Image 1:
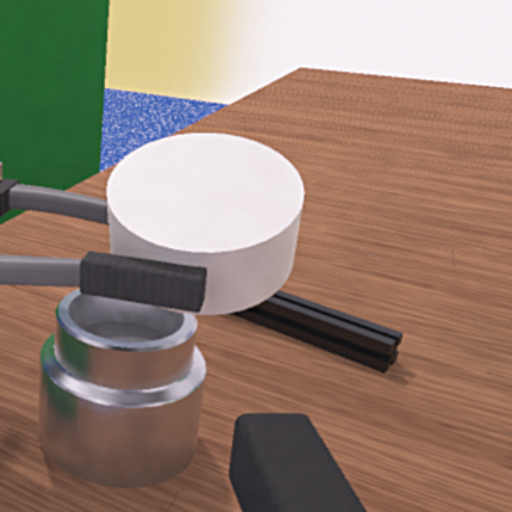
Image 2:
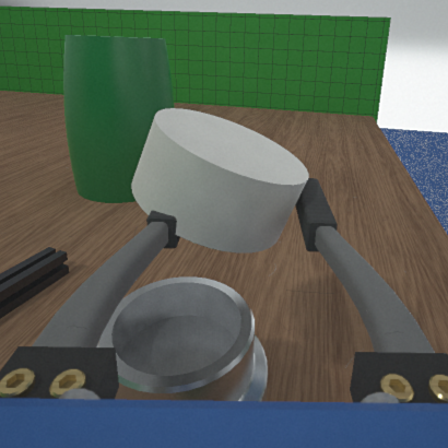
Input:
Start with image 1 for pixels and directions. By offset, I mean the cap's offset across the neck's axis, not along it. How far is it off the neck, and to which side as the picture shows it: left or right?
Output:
23.0 mm to the right

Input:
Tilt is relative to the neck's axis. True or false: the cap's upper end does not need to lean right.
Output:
false

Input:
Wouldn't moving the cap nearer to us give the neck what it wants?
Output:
No

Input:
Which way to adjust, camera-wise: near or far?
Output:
Far.

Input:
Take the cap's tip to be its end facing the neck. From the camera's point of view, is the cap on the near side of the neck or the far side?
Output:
The near side.

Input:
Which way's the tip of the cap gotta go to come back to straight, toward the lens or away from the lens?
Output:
Toward

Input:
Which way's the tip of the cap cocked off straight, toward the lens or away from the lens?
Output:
Away

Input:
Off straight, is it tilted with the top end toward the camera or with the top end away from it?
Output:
Top toward
